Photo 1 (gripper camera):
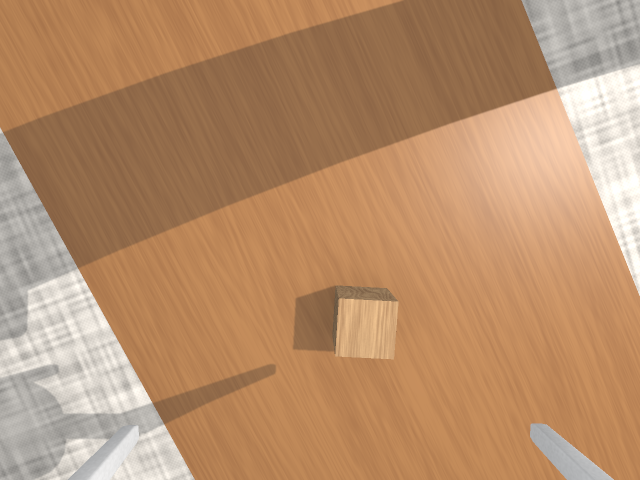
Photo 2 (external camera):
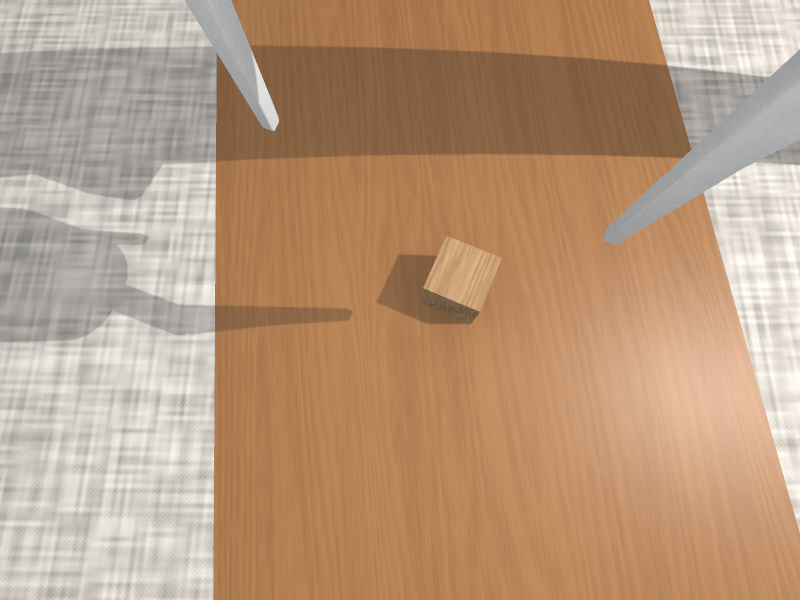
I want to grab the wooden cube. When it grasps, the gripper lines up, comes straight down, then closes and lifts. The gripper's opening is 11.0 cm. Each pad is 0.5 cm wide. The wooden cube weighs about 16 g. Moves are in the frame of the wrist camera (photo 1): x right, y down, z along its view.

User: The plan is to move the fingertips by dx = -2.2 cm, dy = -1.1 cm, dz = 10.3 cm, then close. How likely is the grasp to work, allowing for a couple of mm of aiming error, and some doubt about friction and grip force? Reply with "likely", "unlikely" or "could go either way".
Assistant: could go either way

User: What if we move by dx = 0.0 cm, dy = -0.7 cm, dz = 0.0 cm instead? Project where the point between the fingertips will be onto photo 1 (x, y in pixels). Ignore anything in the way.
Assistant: (335, 405)

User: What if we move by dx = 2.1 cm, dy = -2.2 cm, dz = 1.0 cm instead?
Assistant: (401, 342)

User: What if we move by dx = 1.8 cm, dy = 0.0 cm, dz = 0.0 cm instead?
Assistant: (398, 431)

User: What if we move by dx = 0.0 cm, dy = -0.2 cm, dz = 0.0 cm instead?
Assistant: (335, 425)

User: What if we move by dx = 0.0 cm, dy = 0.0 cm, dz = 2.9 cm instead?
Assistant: (332, 390)
